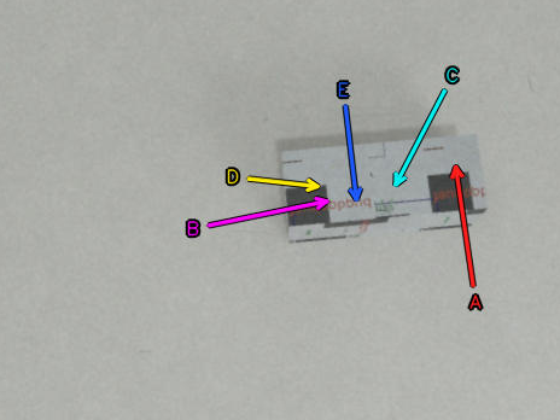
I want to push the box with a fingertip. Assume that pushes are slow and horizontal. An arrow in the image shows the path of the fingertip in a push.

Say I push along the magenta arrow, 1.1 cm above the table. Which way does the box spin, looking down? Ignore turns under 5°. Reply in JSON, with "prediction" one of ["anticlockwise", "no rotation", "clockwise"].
{"prediction": "no rotation"}
